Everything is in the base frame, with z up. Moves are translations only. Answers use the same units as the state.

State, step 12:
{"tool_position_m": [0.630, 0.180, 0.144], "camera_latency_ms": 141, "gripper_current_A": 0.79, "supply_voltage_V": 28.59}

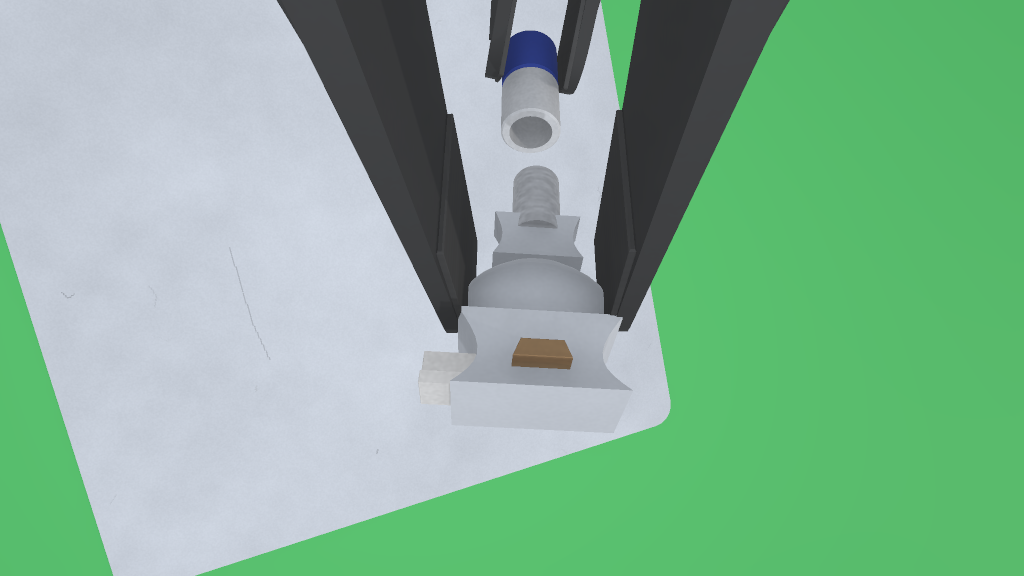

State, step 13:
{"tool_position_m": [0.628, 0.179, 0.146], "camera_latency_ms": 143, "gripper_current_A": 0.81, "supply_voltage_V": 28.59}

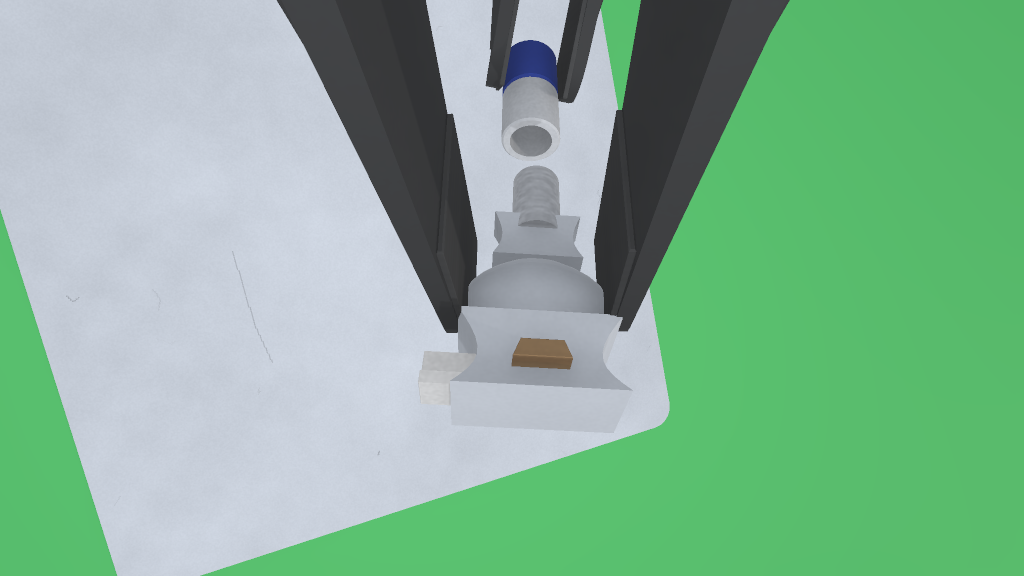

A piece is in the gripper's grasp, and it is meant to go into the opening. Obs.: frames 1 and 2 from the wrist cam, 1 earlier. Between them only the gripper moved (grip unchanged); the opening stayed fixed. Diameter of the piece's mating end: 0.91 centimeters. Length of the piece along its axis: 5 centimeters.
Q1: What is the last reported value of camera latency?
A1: 143 ms
